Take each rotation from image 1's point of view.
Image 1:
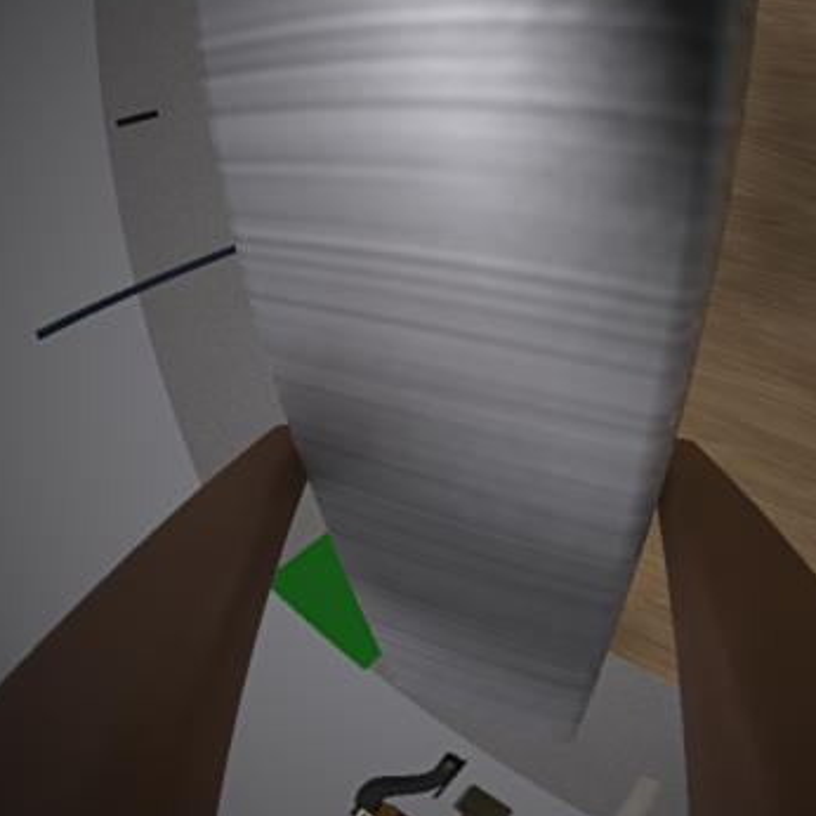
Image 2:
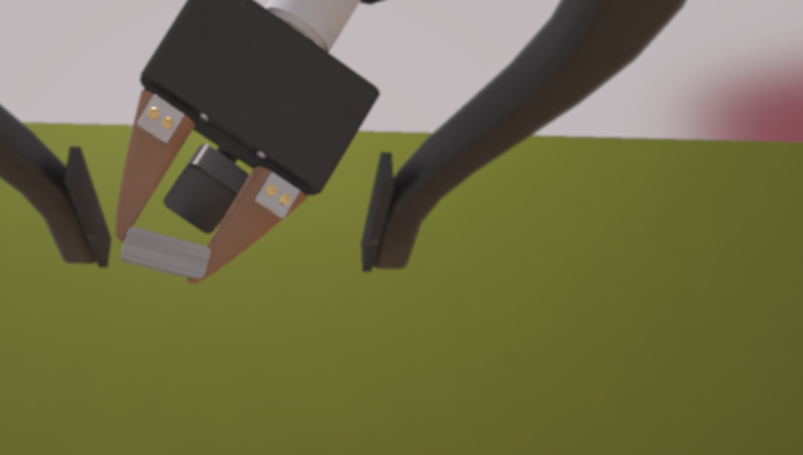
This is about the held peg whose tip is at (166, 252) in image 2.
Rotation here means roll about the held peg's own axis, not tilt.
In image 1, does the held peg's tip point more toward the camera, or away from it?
away
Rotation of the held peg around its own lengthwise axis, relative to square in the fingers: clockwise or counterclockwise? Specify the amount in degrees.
clockwise, 17°
